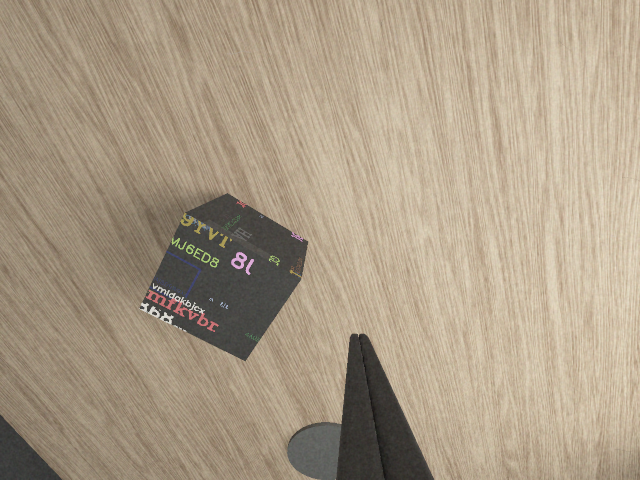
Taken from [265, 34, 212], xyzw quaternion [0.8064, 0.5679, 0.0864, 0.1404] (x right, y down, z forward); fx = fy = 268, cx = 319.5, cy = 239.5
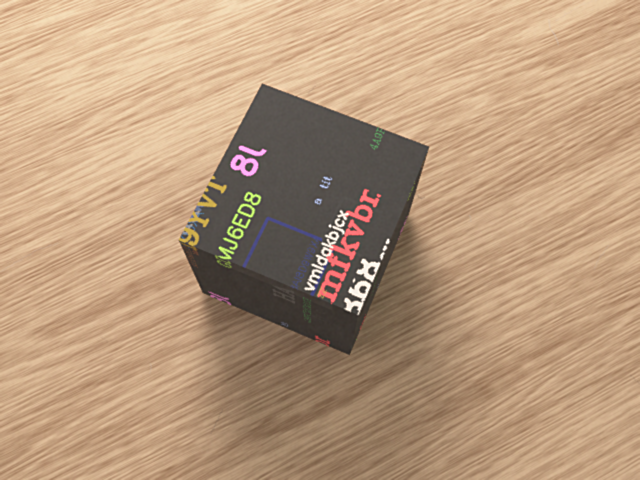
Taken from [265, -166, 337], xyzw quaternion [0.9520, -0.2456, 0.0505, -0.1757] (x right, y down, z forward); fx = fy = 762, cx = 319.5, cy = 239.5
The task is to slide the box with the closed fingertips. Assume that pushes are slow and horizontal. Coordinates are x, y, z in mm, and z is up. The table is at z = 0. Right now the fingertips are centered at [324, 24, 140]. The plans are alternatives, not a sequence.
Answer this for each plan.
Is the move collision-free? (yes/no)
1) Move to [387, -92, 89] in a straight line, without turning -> yes
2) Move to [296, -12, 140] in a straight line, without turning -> yes
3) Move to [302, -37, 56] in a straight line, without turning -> no
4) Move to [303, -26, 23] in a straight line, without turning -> no
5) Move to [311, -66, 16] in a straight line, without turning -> no
